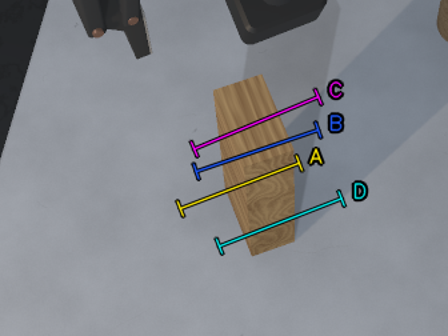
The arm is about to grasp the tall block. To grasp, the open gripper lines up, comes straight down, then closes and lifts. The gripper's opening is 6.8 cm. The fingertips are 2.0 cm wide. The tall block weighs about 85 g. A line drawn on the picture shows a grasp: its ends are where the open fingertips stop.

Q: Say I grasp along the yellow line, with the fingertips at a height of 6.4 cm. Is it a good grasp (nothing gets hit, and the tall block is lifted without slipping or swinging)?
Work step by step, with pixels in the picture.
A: Open fingertips: (180, 208) and (299, 163)
Way in: clear.
The fingers overlap it by 5.5 cm from their tips.
Width at the pads: 3.2 cm
Once gripped, the pads press on it head-on.
Weight: about 85 g
Center of mass: (256, 171), 0.6 cm horizontally from the middle of where it's gripped
The pads can hold that.
Answer: Yes.
